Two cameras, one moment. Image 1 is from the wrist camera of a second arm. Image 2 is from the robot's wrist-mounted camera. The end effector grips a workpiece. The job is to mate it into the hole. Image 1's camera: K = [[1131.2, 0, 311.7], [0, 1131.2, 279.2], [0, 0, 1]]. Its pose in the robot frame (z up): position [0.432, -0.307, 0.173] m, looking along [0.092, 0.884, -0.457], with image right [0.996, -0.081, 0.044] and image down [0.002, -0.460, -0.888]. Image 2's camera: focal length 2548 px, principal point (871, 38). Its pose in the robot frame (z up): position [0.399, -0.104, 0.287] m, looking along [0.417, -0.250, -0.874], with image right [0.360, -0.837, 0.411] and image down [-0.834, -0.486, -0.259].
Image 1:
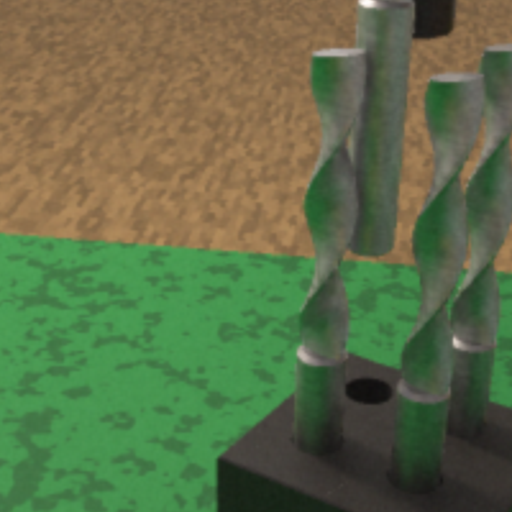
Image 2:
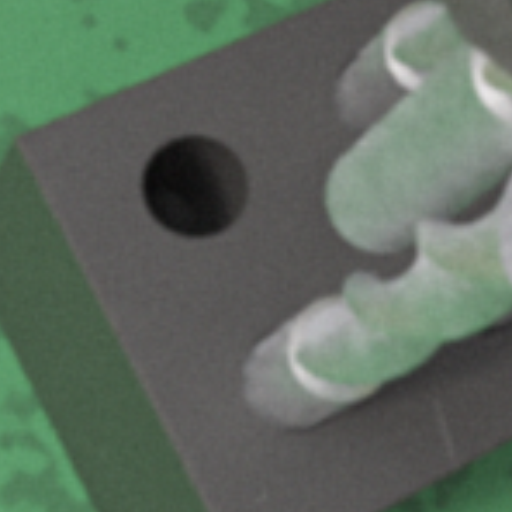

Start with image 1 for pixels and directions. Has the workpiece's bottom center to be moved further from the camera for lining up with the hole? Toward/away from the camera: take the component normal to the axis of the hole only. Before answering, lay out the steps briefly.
Image 1: bottom at (368, 248), hole at (368, 390)
Image 2: bottom at (380, 199), hole at (195, 186)
Let g be the gap along the axis, d the offset away from image 1's camera, and s the offset to the right in image 1
s ≈ -2.1 mm
In image 1 it looks 25.0 mm out along the axis: 0.84 g + 0.54 d = 25.0
In image 2 it looks 11.9 mm across the axis (right is positive): -1.0 d - 0.04 s = 11.9
Solving: g = 37.4 mm, d = -11.8 mm
So: Yes
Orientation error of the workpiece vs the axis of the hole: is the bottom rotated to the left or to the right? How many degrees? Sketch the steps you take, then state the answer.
Bottom at (368, 248)
30 mm back along its center line: (380, 83)
If it were straight, that would be at (380, 83)
The difference has a component of 0.0 px to the left
At about 6.1 px/mm, that's 0.0 / 6.1 = 0.0 mm
Its top leans asin(0.0 / 30) = 0° that way
So: 0 degrees
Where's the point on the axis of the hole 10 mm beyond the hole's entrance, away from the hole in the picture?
(372, 348)
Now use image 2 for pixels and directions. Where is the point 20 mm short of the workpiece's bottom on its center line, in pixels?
(446, 144)
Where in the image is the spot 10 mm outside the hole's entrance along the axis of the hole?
(215, 163)
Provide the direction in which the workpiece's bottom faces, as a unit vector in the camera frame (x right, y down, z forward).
[-0.41, 0.26, 0.87]
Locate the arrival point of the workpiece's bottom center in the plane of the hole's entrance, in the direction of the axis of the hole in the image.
(283, 280)
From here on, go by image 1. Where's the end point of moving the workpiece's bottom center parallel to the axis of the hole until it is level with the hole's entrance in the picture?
(355, 423)
